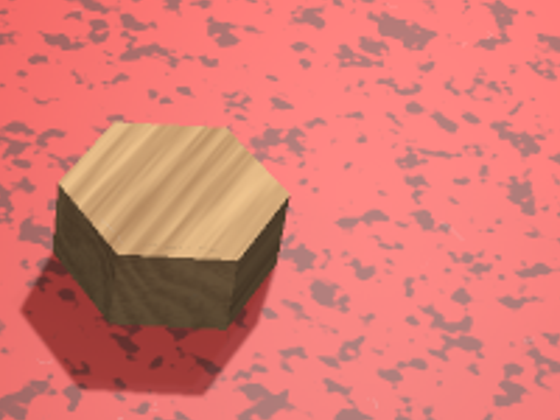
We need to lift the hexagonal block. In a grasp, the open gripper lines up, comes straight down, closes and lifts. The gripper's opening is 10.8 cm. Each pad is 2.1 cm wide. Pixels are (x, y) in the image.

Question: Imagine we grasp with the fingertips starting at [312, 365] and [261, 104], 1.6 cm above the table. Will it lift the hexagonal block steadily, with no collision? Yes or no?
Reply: No
